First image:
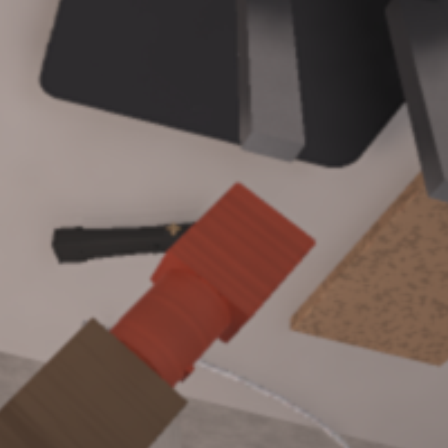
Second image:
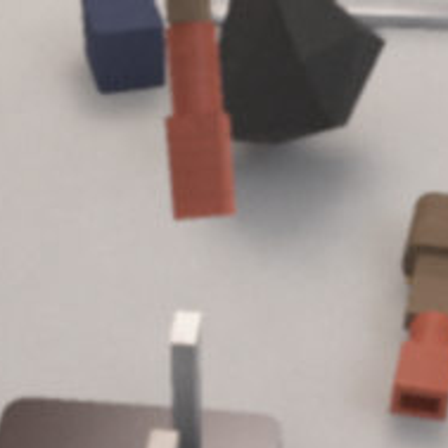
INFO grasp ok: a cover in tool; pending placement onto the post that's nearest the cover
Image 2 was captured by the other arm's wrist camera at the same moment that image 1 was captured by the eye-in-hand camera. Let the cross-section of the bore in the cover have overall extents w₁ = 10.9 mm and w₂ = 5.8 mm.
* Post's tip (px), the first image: (272, 147)
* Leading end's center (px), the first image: (264, 226)
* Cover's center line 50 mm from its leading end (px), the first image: (73, 430)
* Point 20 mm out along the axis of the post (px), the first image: (277, 225)
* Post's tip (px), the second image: (185, 327)
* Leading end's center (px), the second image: (205, 217)
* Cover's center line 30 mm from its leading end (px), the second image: (193, 59)
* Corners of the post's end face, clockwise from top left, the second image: (176, 311), (200, 313), (194, 343), (170, 342)
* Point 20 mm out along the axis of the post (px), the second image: (184, 248)
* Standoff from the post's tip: 25 mm
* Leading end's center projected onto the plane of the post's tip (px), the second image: (205, 316)
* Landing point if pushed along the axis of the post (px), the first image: (259, 127)
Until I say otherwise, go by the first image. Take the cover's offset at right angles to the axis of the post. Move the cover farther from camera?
Yes
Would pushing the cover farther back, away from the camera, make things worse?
No
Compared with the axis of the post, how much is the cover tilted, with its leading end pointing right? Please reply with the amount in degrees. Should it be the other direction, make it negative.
+33
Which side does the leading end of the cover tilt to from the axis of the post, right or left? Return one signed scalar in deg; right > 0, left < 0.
+33
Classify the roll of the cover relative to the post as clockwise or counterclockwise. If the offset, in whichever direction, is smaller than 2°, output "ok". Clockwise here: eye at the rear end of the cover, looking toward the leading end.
ok
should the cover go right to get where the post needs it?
yes
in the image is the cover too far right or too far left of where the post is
too far left
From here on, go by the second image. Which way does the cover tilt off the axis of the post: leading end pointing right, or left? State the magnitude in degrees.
Right, 4°
